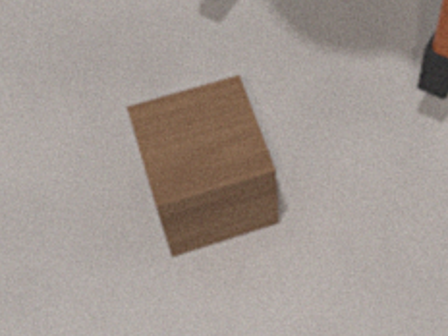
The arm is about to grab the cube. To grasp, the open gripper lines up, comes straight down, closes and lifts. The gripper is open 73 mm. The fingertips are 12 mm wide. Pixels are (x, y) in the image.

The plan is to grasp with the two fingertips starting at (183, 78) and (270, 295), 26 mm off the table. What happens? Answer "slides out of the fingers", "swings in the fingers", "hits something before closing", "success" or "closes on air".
success
